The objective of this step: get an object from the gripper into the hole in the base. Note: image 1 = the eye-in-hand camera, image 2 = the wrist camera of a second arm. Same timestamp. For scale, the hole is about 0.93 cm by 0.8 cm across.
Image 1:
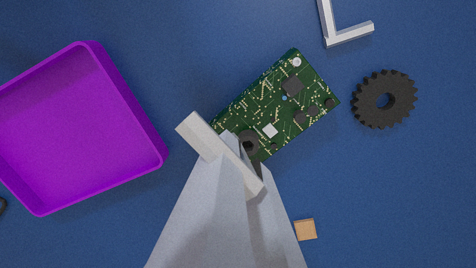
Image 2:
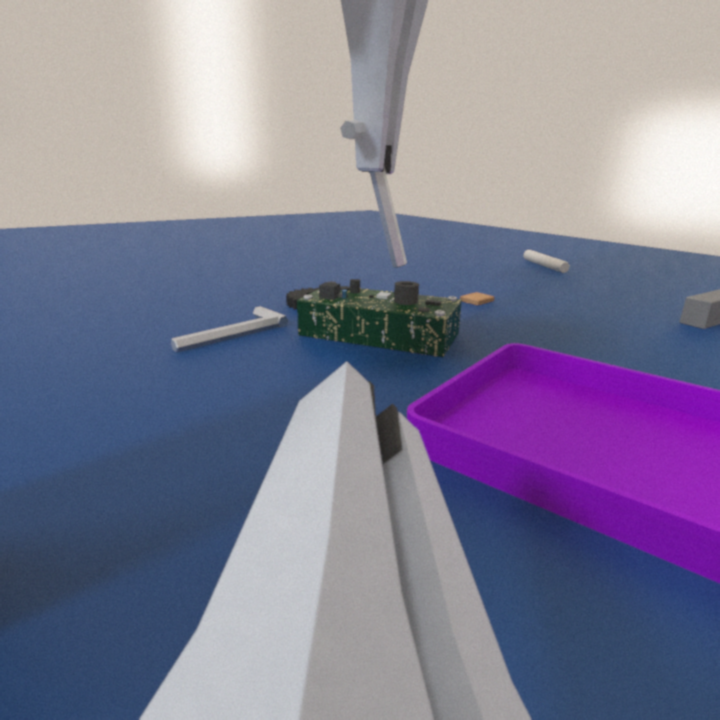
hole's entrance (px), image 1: [247, 146]
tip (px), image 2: [399, 265]
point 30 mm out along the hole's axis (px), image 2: [409, 235]
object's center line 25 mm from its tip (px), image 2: [389, 223]
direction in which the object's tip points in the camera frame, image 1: [-0.08, -0.15, 0.99]
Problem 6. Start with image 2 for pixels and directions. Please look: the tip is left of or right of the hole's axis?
left
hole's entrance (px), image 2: [406, 283]
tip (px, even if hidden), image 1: [231, 139]
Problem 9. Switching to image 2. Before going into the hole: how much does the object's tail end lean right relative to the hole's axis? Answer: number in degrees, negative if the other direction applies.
-16
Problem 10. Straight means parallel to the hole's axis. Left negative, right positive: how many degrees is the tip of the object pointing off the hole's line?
16°
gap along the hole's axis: 14.2 mm
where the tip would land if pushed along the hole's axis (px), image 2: [398, 288]
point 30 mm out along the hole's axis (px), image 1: [246, 168]
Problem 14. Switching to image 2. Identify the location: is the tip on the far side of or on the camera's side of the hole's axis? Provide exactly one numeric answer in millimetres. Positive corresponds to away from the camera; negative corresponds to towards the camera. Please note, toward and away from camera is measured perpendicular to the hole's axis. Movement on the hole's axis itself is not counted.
-14.5
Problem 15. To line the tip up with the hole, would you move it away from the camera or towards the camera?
away
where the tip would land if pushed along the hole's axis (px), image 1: [233, 130]
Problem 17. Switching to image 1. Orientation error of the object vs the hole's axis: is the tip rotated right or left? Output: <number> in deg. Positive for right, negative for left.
-6
